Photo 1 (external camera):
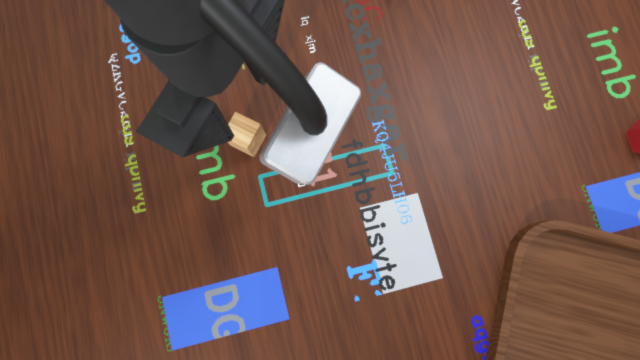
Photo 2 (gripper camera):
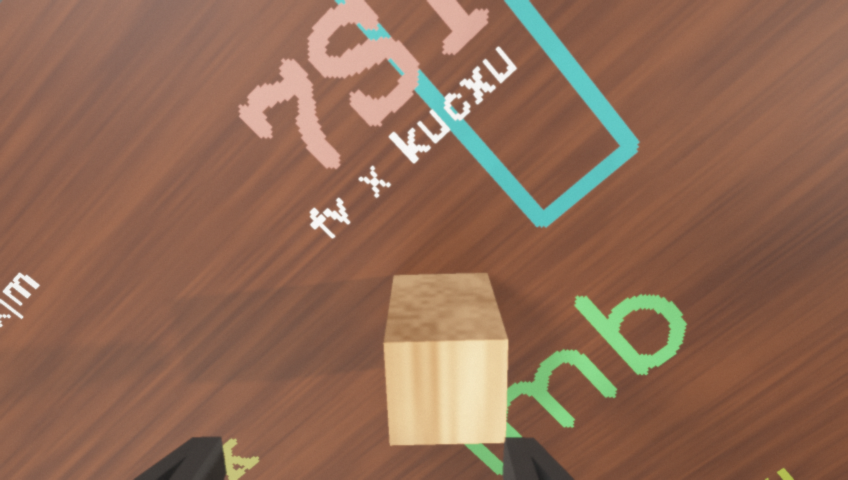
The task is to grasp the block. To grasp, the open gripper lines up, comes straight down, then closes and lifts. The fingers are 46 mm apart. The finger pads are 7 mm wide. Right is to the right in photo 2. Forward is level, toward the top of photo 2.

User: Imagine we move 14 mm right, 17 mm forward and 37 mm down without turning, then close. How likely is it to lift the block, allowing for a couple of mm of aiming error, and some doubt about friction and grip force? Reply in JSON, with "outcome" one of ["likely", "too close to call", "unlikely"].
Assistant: {"outcome": "too close to call"}

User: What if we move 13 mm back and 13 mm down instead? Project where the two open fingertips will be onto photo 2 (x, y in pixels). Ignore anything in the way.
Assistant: [256, 460] and [490, 460]

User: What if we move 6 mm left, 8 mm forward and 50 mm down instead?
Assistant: [271, 290] and [453, 290]

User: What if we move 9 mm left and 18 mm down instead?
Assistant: [212, 390] and [443, 390]

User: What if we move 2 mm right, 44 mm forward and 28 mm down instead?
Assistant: [259, 160] and [501, 160]

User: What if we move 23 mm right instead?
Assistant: [362, 455] and [642, 455]
